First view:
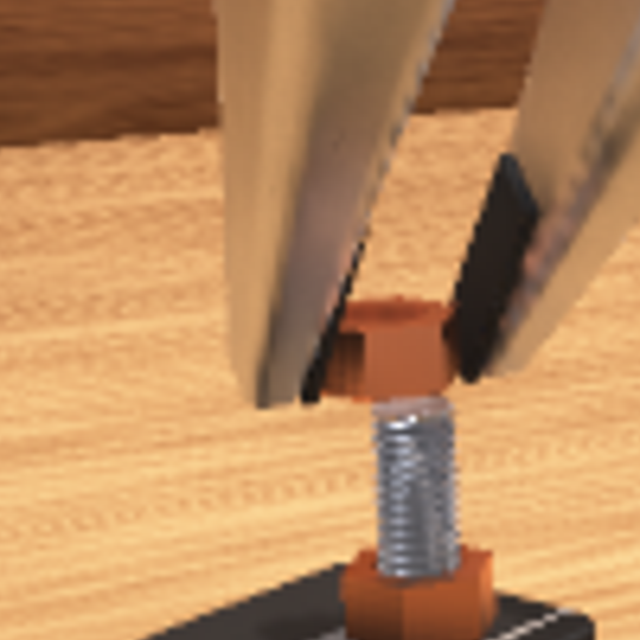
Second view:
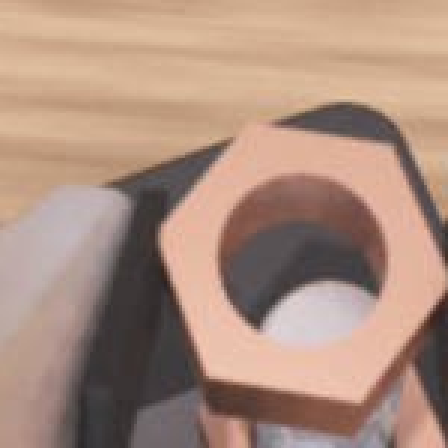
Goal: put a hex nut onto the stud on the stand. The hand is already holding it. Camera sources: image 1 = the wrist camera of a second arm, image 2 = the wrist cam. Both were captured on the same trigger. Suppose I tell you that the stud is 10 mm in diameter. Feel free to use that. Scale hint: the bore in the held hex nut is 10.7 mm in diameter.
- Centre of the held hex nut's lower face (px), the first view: [384, 384]
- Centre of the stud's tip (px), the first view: [412, 404]
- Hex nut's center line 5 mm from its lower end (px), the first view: [383, 342]
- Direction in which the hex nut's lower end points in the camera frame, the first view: [-0.01, 0.97, 0.26]
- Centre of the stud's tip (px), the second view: [331, 353]
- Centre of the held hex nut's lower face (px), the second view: [299, 300]
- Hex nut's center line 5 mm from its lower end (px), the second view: [301, 275]
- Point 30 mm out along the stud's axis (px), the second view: [351, 189]
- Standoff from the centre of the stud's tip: 2.2 mm
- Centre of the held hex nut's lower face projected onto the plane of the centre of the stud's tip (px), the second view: [298, 310]
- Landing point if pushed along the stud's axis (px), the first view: [385, 402]

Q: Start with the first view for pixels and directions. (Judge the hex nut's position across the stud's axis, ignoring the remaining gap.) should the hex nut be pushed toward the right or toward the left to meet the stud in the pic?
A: toward the right

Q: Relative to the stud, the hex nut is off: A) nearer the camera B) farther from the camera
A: B
